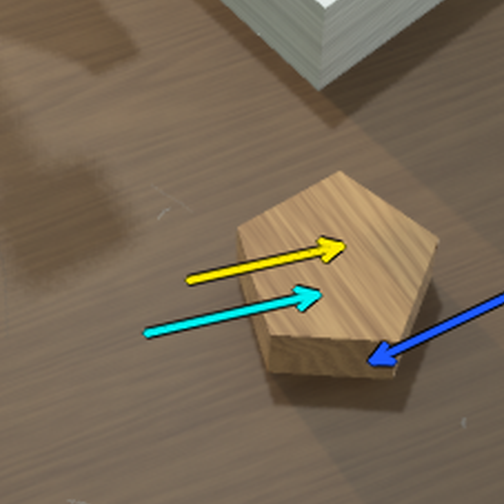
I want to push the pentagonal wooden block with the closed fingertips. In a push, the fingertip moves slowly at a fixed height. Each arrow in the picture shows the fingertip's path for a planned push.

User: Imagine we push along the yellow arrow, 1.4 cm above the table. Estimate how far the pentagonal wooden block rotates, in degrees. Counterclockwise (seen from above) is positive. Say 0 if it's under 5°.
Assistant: -35
